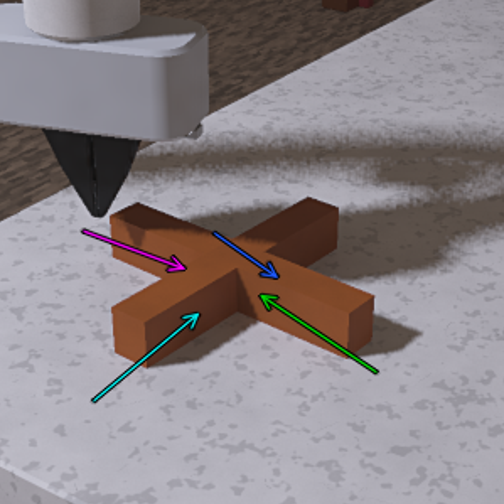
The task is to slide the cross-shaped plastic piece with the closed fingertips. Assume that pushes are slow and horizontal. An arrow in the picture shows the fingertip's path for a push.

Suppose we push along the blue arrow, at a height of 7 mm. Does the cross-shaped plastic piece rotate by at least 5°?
Yes
